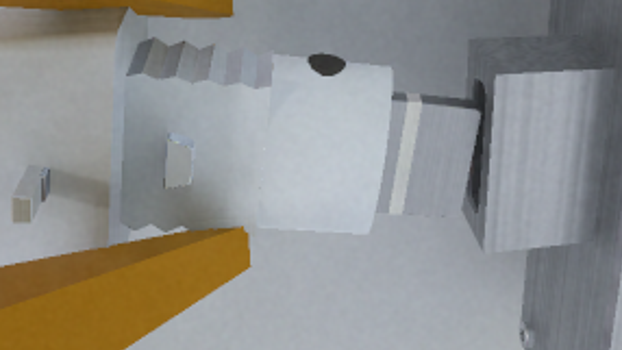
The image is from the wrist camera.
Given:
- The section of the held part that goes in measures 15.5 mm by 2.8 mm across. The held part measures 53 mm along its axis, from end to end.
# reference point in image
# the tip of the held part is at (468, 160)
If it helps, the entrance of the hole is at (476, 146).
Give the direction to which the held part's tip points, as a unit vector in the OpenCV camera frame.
[0.96, 0.09, 0.27]
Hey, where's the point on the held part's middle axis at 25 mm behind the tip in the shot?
(263, 143)
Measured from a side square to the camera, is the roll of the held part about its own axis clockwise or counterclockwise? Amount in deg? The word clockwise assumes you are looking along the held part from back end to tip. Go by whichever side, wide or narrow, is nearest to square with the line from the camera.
27° clockwise
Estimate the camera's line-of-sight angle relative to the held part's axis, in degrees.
76
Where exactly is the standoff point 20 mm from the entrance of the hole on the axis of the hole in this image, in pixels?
(315, 158)
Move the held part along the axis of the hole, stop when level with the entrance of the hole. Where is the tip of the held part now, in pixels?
(478, 159)
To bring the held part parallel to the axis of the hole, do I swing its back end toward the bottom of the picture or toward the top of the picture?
down
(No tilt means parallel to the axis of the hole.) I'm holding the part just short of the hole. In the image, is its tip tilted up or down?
Down
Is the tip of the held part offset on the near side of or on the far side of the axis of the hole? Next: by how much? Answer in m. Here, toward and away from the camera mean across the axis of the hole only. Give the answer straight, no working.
0.000 m
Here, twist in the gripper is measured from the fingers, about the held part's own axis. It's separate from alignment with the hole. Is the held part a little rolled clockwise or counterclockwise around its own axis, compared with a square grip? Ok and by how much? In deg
26° clockwise
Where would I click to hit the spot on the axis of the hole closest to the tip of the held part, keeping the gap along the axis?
(466, 147)
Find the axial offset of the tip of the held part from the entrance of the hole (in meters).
0.001
